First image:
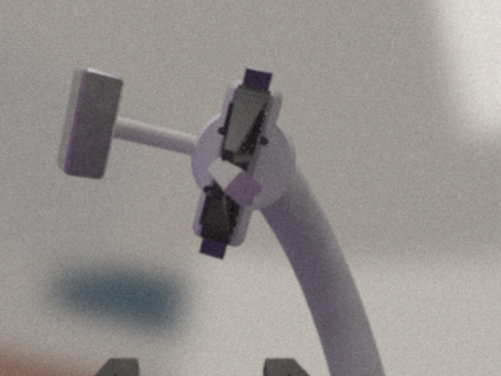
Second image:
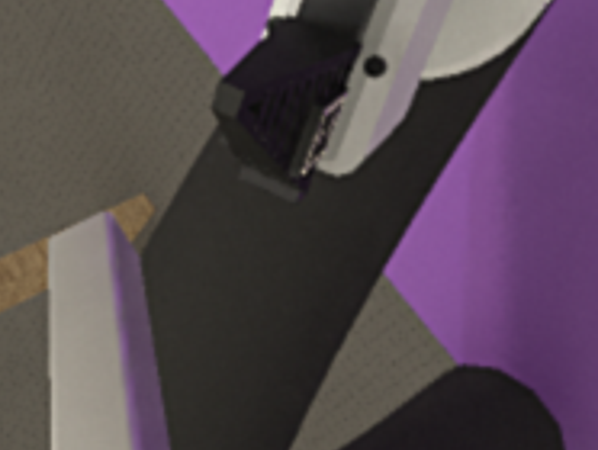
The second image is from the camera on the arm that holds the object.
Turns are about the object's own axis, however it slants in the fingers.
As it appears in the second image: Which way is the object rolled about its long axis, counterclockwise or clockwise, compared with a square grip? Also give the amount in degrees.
28 degrees counterclockwise
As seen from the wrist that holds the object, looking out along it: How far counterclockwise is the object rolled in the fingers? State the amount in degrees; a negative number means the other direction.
28
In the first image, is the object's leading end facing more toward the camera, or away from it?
toward
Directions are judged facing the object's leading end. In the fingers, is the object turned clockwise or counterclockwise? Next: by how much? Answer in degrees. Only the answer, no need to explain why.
28 degrees clockwise
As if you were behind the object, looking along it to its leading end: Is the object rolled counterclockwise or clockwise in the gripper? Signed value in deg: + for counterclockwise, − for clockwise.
28
